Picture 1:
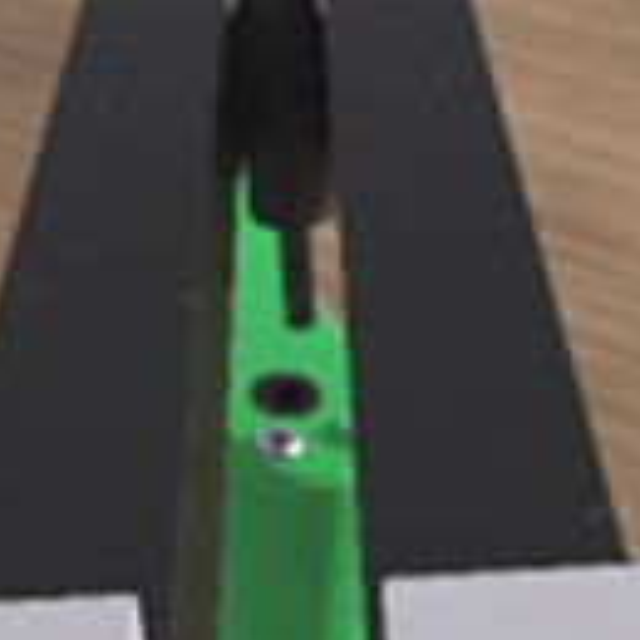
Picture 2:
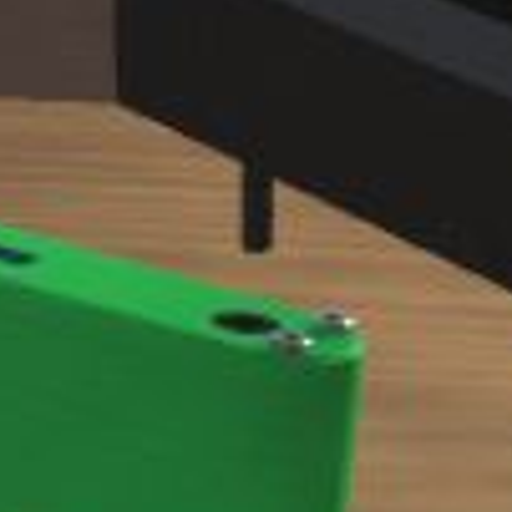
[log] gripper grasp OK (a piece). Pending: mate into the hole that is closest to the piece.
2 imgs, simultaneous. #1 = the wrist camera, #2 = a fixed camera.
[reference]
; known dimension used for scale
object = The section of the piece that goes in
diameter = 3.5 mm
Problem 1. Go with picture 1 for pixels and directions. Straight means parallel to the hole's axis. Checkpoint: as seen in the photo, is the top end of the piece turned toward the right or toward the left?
left
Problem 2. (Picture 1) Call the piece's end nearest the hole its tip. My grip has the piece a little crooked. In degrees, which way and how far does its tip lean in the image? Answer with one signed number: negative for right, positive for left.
-8°
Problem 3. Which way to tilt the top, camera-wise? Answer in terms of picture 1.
Away from the camera.
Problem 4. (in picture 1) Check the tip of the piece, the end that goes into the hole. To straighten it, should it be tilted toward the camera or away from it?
Toward the camera
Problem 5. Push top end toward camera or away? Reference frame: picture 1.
away
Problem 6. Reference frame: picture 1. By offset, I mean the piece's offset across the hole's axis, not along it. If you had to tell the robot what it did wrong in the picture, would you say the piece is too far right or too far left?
I'd say it's too far right.
